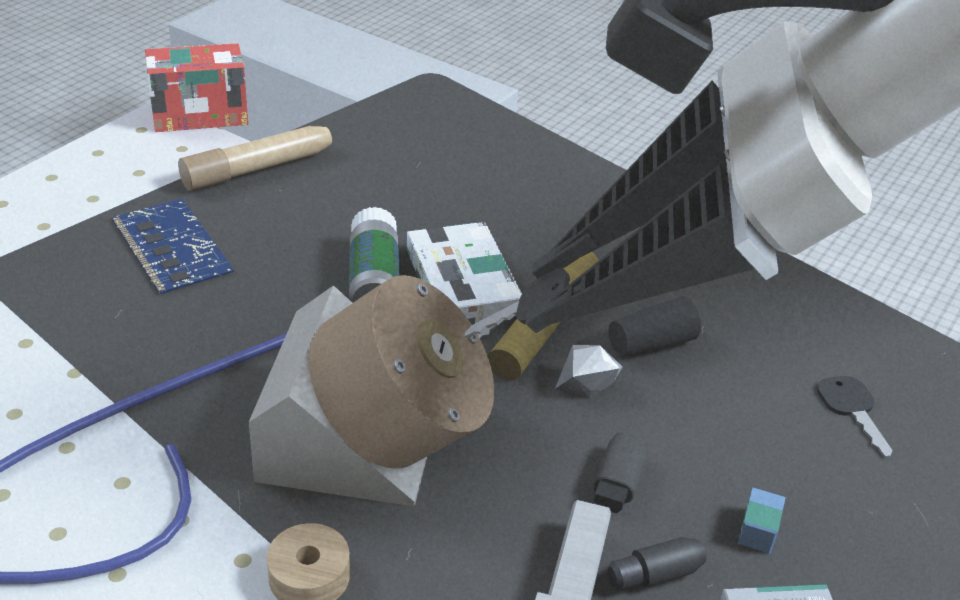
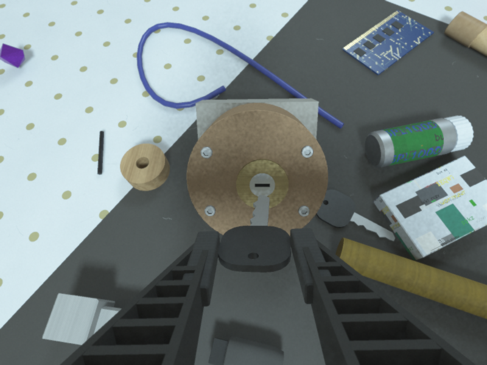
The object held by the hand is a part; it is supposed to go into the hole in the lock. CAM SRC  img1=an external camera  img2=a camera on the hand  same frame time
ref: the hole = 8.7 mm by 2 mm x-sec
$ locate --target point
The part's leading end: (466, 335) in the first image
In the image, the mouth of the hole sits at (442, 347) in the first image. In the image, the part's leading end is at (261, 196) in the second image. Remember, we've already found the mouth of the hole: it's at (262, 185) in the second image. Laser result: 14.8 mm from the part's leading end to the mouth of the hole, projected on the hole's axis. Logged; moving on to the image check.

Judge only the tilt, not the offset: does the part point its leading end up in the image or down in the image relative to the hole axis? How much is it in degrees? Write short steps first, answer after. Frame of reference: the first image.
Leading end at (466, 335)
50 mm back along its center line: (549, 292)
If it were straight, that would be at (548, 285)
The difference has a component of 7.2 px down in the image
At about 2.27 px/mm, that's 7.2 / 2.27 = 3.2 mm
Its back end leans asin(3.2 / 50) = 4° that way, so its leading end points up in the image
=> up, 4 degrees
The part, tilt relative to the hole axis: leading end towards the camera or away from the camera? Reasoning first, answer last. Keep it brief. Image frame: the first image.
If it were straight, the part would be seen about 58° from end-on
It's seen about 56° from end-on
Its back end leans 58 - 56 = 2° towards the camera, so its leading end points away from the camera
=> away
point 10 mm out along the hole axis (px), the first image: (457, 337)
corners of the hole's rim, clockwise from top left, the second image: (254, 183), (269, 183), (269, 186), (254, 186)
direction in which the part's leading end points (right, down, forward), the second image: [0.11, -0.37, 0.92]
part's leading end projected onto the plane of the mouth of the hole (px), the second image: (261, 186)
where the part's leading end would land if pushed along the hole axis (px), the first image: (443, 349)
